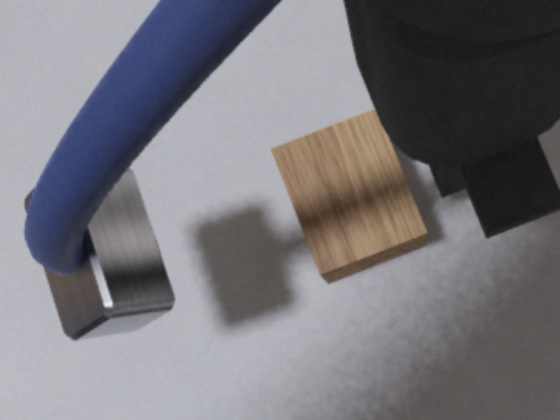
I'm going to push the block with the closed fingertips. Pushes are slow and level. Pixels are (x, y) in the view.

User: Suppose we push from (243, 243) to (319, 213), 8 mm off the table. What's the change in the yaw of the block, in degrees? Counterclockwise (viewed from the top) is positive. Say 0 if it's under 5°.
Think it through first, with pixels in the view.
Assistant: In the view, it goes mostly right.
The center of mass is at (351, 199).
The push's line passes through the center of mass.
Pushing right, through the center of mass, slides it with almost no turn.
Answer: 0
